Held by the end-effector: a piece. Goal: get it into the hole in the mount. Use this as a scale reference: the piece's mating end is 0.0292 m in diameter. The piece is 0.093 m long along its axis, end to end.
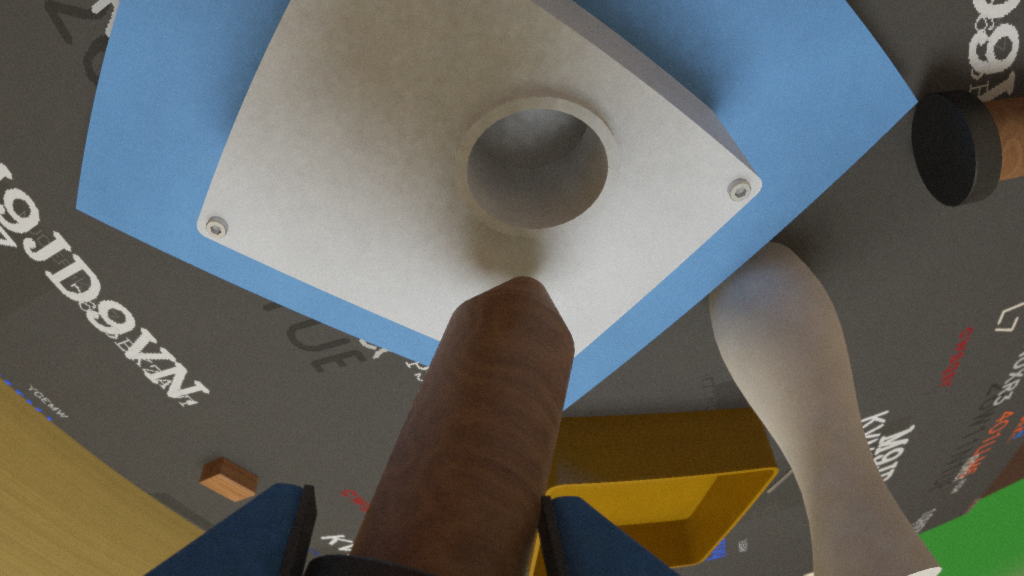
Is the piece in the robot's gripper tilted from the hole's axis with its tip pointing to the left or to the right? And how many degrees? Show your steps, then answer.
Tip at (526, 293)
50 mm back along its center line: (472, 462)
If it were straight, that would be at (542, 475)
The difference has a component of 67.6 px to the left
At about 5.27 px/mm, that's 67.6 / 5.27 = 12.8 mm
Its tail end leans asin(12.8 / 50) = 15° that way, so its tip points to the right
So: Right, 15°

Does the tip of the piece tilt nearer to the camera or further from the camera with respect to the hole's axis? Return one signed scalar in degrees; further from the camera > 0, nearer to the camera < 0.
+5

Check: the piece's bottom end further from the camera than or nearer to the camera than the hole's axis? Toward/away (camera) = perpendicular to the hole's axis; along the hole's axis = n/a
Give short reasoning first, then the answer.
Tip at (526, 293), hole at (537, 172)
Gap along the axis ≈ 3.3 mm
Pushed straight in, it lands at (525, 284)
Its miss has a component of 109.1 px further from the camera
Scale that way ≈ 3.39 px/mm
Offset = 109.1 / 3.39 = 32.2 mm
So: Further

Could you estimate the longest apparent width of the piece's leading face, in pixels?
44 px

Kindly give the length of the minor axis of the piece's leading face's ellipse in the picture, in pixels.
32 px

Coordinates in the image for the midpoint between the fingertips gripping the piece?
(427, 506)

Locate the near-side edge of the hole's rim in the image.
(531, 109)

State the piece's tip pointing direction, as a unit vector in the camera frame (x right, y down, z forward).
[0.22, -0.63, 0.75]

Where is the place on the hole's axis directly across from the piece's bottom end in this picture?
(539, 181)
